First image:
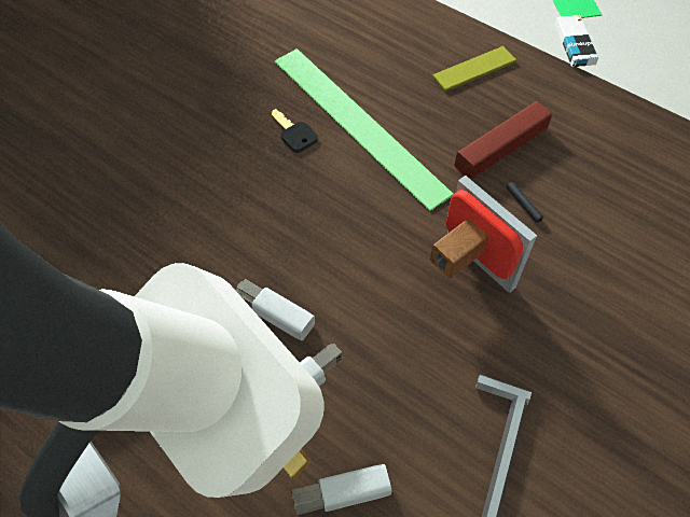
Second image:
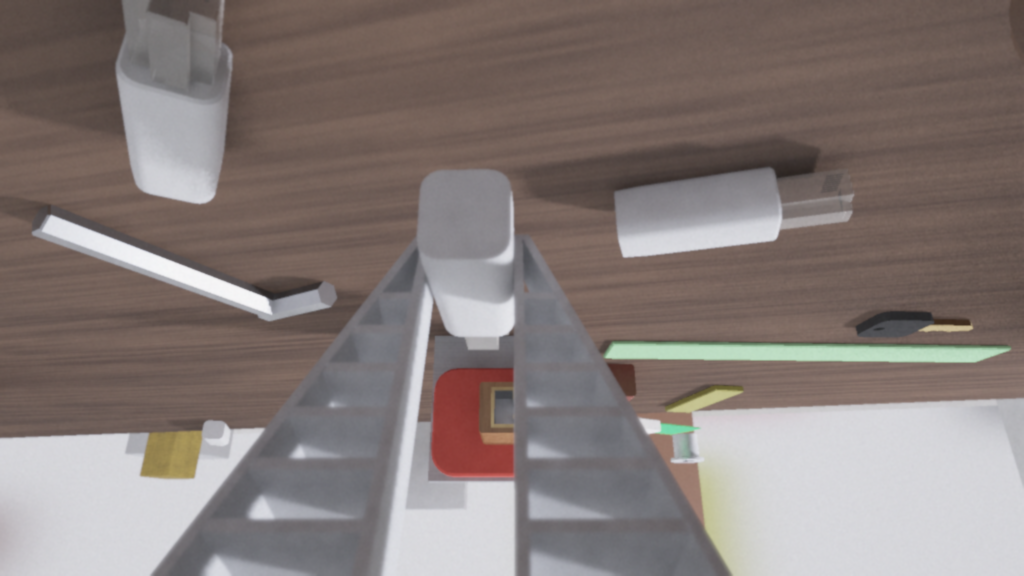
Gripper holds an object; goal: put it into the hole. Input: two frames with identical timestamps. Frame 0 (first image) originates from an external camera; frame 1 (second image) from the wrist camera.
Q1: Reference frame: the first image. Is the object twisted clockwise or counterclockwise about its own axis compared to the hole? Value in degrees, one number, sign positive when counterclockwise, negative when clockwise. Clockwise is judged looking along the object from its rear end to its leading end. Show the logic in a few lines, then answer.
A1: Across its leading end, its midline runs from (332, 346) to (343, 357)
Matched to the hole, that would run from (332, 346) to (343, 357)
So it's rolled about 0°
Answer: 0

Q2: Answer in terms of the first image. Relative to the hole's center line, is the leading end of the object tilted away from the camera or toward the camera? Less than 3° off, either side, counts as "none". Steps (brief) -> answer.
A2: If it were straight, the object would be seen about 75° from end-on
It's seen about 74° from end-on
Its rear end leans 75 - 74 = 1° toward the camera, so its leading end points away from the camera
Answer: none
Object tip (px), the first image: (338, 351)
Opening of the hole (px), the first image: (441, 262)
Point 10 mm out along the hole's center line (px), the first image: (429, 271)
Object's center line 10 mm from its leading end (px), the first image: (324, 363)
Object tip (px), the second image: (483, 324)
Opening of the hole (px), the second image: (504, 406)
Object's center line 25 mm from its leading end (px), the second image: (476, 281)
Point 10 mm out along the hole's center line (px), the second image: (503, 401)
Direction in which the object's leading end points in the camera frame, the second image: [0.01, 0.38, 0.93]
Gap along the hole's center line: 81.8 mm
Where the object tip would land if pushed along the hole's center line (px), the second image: (494, 399)
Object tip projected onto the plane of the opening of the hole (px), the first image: (445, 268)

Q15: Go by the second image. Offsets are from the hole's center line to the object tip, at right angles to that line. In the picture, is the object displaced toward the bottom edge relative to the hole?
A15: No

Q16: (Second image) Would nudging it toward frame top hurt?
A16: Yes

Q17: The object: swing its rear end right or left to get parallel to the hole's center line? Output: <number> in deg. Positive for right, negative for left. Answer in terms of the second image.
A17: 1
